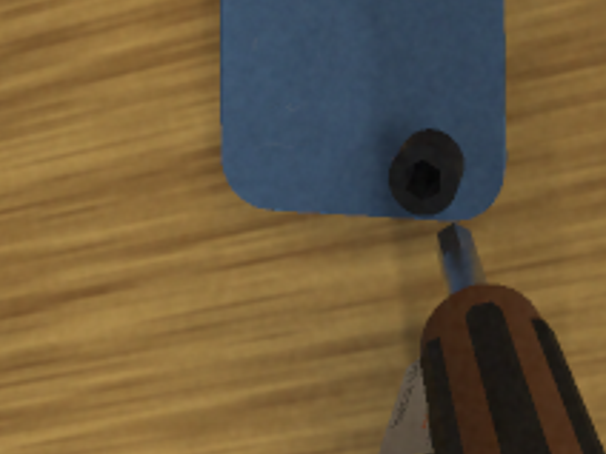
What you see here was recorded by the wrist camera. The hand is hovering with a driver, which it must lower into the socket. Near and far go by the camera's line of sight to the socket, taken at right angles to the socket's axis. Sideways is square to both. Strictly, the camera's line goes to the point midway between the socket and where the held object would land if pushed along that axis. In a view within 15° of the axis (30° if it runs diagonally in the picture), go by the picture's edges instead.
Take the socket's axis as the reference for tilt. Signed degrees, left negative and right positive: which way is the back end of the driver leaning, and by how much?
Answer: +18°
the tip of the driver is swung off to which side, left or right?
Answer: left
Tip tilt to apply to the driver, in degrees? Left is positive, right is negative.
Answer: -18°
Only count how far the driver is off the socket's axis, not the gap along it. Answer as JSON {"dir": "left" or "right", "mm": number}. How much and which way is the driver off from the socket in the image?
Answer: {"dir": "right", "mm": 10.7}
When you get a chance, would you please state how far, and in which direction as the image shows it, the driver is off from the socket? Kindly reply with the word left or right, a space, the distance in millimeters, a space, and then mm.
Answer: right 10.7 mm
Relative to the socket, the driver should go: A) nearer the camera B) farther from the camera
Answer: A
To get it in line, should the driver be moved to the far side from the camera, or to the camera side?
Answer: To the camera side, 8.6 mm.
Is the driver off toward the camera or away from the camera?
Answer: away from the camera
